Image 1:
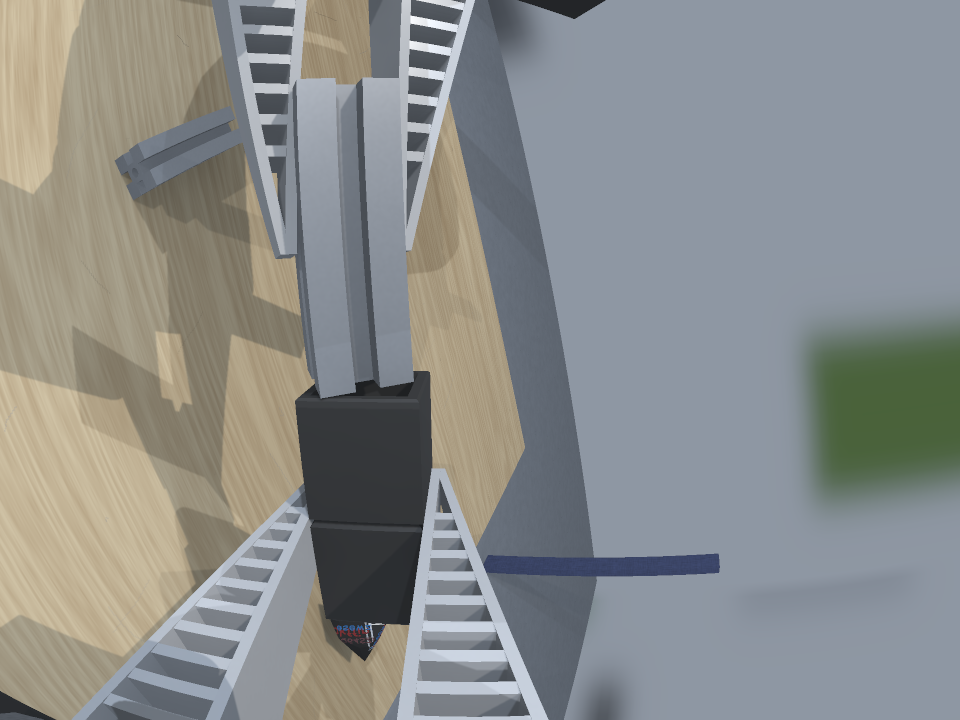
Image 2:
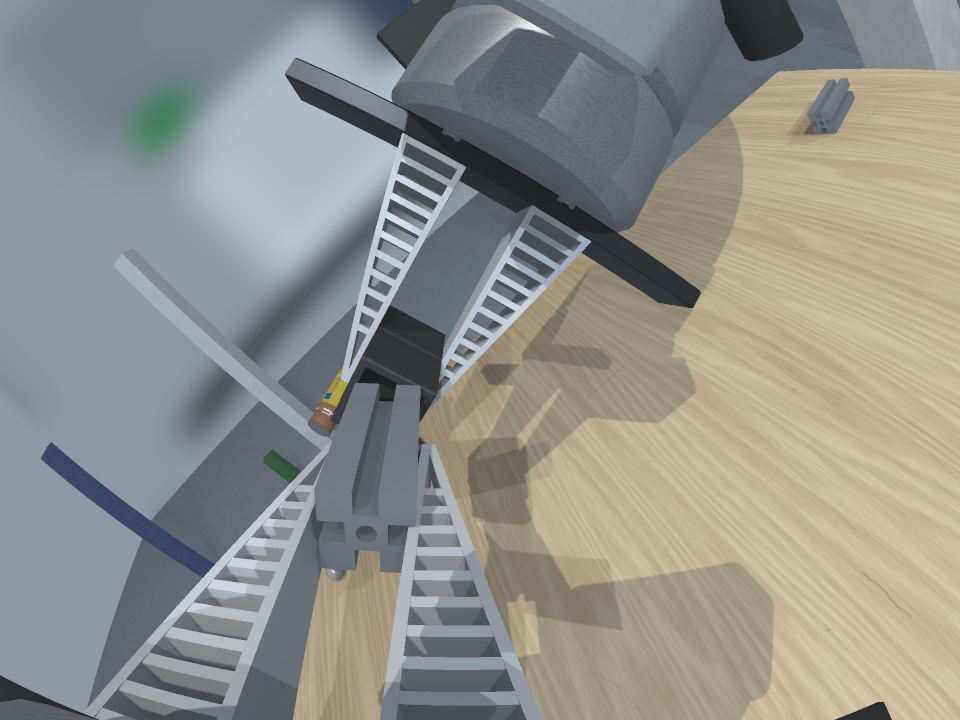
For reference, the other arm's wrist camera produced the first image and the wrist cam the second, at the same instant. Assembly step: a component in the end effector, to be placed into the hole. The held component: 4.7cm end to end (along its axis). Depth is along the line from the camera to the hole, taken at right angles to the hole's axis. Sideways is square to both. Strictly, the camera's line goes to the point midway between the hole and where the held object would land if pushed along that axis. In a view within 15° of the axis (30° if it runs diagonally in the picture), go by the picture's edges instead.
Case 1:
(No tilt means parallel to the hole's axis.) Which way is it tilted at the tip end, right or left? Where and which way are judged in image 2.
left

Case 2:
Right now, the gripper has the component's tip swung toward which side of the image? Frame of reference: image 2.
Left

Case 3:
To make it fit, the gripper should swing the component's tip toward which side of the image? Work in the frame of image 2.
Right

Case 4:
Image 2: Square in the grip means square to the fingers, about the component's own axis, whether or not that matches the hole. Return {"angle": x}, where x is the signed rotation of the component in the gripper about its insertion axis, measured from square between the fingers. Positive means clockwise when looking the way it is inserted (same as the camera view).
{"angle": 5}

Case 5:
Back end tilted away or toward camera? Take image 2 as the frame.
toward

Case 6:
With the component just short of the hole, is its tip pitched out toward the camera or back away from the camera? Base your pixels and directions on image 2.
Back away from the camera

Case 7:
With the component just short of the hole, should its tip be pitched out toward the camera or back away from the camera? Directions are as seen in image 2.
Out toward the camera

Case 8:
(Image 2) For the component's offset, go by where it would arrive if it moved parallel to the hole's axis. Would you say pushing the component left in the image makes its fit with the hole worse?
No

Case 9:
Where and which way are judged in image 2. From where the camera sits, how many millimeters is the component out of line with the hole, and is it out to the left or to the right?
2 mm, to the right

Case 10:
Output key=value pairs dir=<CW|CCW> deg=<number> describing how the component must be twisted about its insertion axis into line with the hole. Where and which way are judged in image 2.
dir=CW deg=25

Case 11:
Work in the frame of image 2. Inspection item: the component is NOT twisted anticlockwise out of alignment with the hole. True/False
False

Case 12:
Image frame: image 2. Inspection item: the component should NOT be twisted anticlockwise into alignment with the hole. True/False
True
